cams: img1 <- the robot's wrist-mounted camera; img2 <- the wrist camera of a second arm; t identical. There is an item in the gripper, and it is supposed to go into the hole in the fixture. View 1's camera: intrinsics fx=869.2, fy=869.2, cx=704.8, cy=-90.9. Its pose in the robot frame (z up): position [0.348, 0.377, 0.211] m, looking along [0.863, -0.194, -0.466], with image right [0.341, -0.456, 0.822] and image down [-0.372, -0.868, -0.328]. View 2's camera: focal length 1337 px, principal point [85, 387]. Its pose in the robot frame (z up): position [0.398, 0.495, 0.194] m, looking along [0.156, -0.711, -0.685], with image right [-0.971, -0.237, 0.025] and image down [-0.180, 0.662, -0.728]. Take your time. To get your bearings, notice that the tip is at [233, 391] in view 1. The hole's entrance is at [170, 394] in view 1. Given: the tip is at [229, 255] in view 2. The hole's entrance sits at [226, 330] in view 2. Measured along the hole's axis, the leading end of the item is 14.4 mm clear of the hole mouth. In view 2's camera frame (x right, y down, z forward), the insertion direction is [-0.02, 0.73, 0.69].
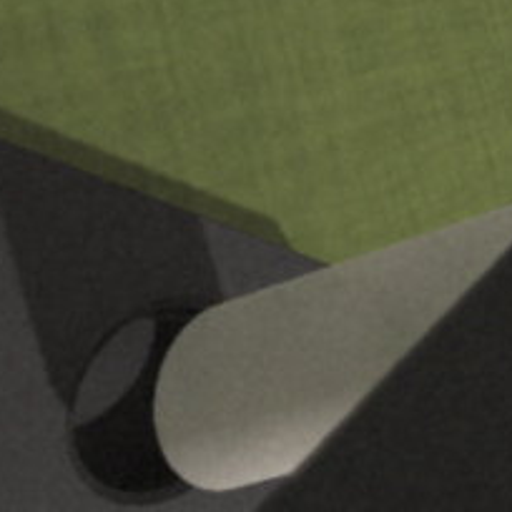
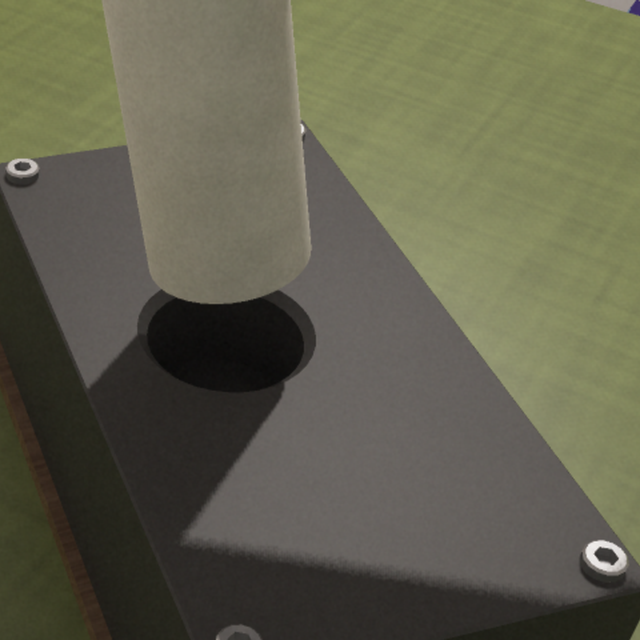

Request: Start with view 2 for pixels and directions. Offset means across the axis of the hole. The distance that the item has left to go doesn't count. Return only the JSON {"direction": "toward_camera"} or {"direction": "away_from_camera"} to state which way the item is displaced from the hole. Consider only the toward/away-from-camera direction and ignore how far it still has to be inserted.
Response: {"direction": "away_from_camera"}
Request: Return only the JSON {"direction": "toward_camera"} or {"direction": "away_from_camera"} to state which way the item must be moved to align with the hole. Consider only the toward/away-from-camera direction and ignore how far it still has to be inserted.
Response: {"direction": "toward_camera"}
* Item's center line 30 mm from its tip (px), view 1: [381, 345]
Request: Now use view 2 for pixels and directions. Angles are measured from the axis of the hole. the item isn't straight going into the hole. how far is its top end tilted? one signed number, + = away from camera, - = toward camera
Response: +2.6°
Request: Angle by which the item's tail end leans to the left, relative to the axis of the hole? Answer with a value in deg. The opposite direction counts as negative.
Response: 12.0
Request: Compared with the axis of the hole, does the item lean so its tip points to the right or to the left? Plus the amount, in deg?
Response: Right, 12.0 degrees
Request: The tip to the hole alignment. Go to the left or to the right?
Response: Right
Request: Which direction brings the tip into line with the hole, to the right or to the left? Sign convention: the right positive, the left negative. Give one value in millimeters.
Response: 1
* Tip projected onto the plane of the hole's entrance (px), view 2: [220, 322]
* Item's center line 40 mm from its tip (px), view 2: [199, 28]
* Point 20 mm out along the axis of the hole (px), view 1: [239, 385]
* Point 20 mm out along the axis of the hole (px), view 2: [238, 236]
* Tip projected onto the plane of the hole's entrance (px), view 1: [184, 397]
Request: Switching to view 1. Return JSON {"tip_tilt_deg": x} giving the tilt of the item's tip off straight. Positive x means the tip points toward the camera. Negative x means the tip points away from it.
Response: {"tip_tilt_deg": 10.1}
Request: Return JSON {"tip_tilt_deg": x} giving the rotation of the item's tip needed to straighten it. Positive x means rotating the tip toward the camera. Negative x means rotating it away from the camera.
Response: {"tip_tilt_deg": -10.1}
